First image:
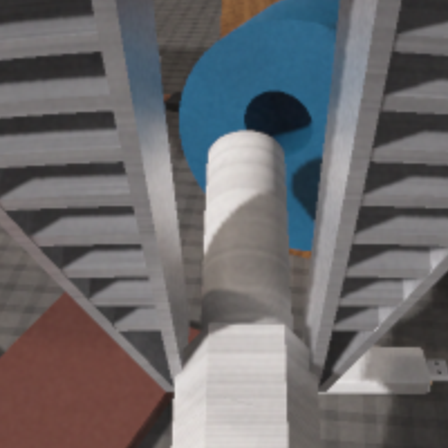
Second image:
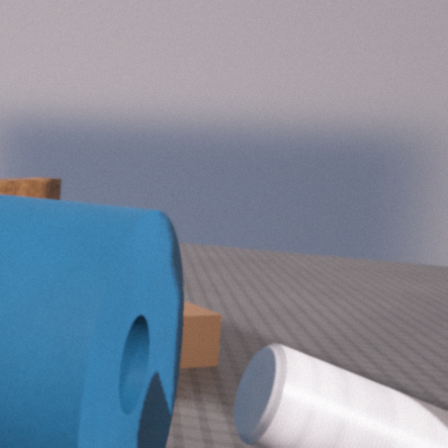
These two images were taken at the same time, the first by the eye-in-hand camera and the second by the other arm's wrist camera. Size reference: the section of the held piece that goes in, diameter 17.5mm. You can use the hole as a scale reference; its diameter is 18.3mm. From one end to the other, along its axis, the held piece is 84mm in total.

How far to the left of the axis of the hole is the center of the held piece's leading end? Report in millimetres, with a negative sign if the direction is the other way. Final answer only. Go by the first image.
1

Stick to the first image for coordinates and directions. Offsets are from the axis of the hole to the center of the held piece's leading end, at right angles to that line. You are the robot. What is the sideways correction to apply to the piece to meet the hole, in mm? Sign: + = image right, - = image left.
+1 mm

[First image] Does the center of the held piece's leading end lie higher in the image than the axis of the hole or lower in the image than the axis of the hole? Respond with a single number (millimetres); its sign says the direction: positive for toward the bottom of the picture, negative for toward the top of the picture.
0

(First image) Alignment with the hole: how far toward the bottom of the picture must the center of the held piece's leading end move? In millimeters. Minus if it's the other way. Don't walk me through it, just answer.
0

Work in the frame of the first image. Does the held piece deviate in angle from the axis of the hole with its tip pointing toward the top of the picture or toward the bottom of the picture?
Up

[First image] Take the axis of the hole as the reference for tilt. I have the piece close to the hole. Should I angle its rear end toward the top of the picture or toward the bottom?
Top
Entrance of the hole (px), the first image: (278, 124)
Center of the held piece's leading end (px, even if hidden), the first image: (246, 155)
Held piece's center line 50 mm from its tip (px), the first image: (246, 346)
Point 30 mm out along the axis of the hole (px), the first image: (234, 175)
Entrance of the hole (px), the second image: (135, 364)
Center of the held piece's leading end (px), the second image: (254, 389)
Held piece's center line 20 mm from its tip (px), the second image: (374, 439)
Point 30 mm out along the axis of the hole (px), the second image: (317, 405)
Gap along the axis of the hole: 21 mm
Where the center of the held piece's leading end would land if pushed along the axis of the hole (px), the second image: (133, 362)
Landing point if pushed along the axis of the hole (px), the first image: (275, 121)

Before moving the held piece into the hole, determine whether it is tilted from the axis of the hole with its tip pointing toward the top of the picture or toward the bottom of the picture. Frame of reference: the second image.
Up
